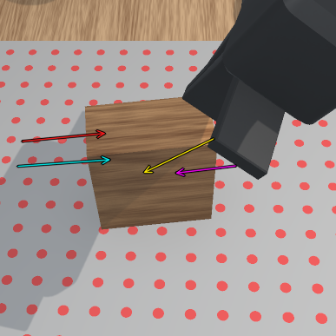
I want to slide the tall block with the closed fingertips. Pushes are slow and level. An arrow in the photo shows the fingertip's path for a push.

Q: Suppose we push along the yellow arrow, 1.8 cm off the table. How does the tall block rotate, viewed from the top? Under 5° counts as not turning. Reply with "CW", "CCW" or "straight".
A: straight
